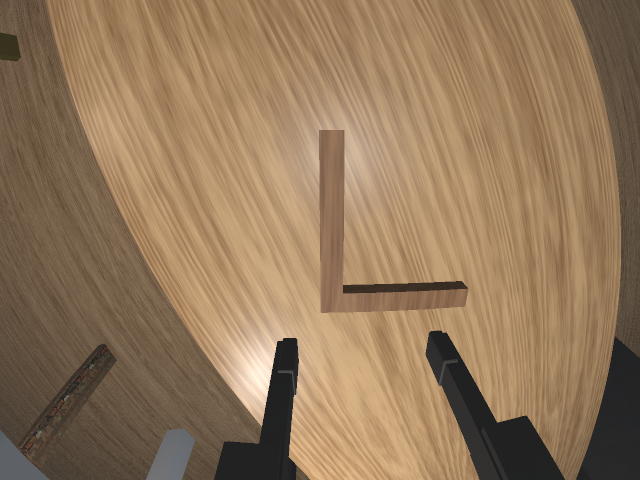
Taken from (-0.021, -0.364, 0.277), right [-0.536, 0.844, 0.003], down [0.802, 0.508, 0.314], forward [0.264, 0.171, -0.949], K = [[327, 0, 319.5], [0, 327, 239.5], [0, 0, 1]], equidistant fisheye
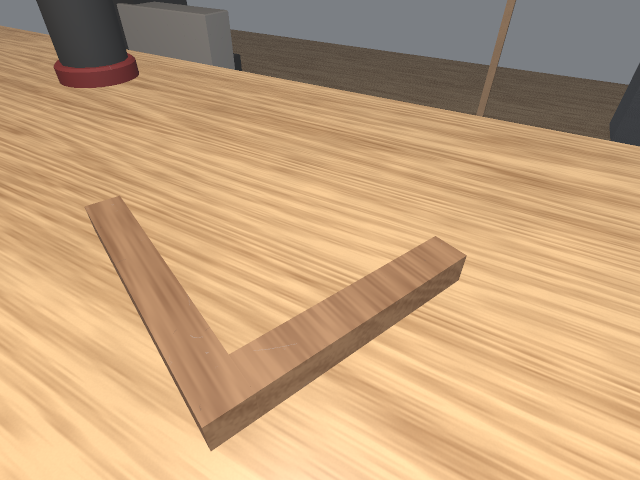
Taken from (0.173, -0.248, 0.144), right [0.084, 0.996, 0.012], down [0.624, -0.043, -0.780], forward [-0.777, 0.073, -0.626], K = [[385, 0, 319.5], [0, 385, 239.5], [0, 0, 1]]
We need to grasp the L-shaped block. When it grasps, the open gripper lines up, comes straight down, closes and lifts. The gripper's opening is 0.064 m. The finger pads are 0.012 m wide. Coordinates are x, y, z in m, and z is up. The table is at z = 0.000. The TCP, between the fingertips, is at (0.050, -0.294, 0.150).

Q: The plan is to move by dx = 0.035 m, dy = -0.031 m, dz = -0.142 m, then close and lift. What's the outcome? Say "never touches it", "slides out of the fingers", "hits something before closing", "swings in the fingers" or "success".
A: hits something before closing

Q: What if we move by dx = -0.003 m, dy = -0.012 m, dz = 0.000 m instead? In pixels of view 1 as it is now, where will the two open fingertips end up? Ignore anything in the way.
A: (280, 335) and (413, 330)

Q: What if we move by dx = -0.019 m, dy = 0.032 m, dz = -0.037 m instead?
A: (365, 313) and (465, 306)

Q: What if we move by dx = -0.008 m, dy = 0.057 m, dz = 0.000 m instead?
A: (399, 382) and (502, 367)

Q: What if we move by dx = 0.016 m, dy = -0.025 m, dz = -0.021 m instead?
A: (246, 325) and (363, 323)
